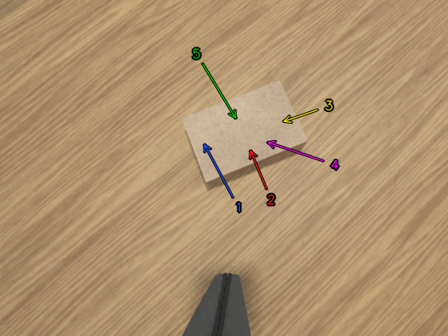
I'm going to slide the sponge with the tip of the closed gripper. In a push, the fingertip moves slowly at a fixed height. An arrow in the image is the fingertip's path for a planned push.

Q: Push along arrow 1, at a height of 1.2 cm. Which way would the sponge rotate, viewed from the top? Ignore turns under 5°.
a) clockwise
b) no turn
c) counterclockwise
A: a

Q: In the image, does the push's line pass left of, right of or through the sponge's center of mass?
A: Left of it

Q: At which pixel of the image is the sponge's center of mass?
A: [244, 133]

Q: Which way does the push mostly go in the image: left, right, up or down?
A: up

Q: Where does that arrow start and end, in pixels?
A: From [232, 197] to [204, 144]
